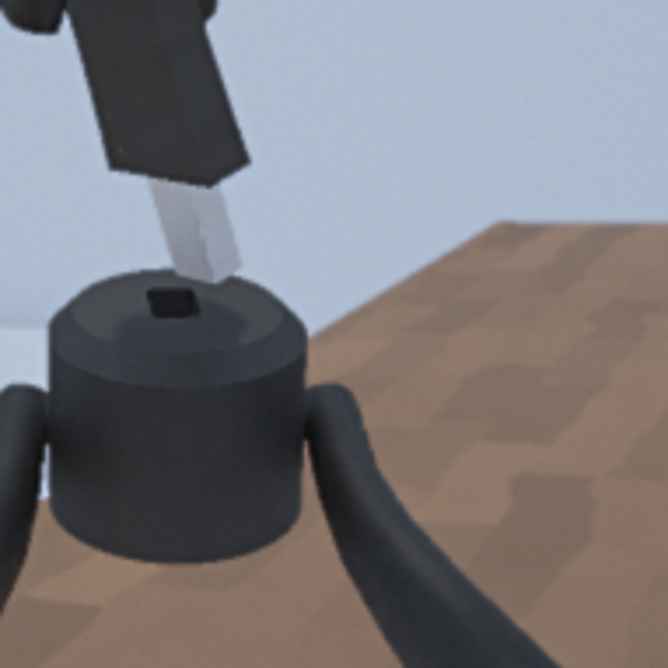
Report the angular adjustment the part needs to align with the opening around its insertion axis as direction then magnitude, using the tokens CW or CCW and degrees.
CW 34

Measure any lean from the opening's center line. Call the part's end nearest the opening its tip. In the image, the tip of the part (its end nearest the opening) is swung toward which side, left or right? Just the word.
right

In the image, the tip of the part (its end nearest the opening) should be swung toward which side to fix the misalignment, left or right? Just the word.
left

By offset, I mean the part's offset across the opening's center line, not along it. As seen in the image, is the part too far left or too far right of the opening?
Too far right

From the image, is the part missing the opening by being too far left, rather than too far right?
No
